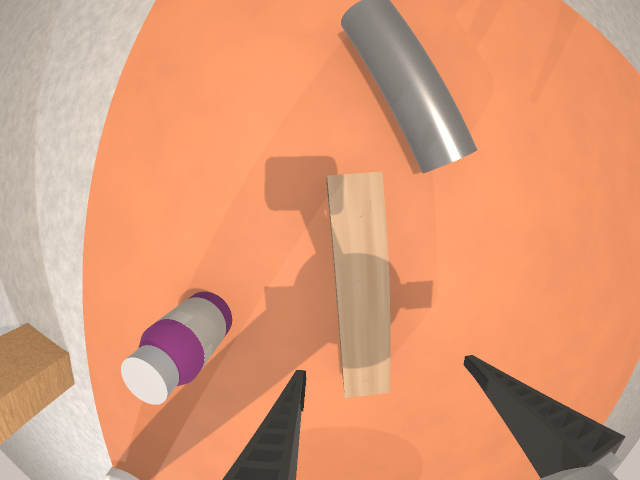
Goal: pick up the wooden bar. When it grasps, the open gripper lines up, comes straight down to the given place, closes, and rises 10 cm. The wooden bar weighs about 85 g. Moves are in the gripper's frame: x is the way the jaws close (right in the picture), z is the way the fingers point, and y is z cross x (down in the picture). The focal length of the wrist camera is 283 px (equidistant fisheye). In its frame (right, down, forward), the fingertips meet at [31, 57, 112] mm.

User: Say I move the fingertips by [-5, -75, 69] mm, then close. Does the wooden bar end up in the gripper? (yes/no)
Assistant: yes

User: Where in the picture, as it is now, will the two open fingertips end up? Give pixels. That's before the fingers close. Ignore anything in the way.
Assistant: [298, 200] and [414, 198]
